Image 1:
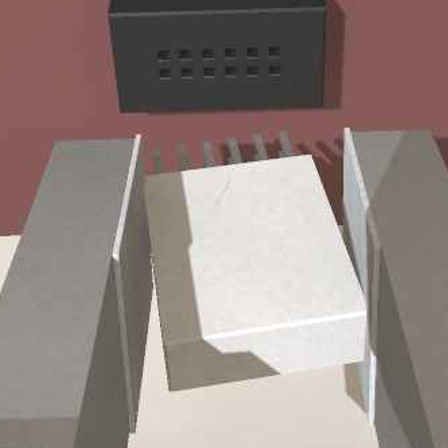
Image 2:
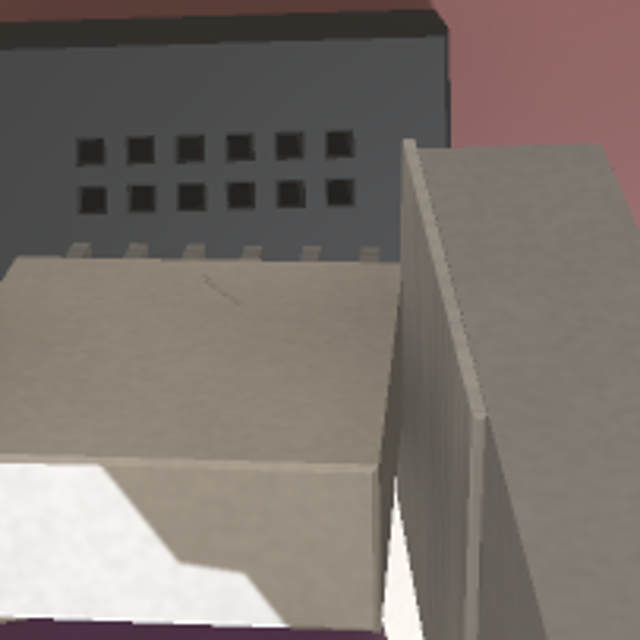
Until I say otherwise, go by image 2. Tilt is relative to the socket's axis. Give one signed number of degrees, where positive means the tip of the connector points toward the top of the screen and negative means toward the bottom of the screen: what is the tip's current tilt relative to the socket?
2
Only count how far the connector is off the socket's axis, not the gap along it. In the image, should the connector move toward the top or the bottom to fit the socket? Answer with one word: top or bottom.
top
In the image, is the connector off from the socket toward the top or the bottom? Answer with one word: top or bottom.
bottom
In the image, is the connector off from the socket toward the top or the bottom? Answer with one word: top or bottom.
bottom
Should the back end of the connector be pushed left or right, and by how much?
Right, 9°
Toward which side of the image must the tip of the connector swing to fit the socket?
Left
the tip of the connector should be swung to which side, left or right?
left
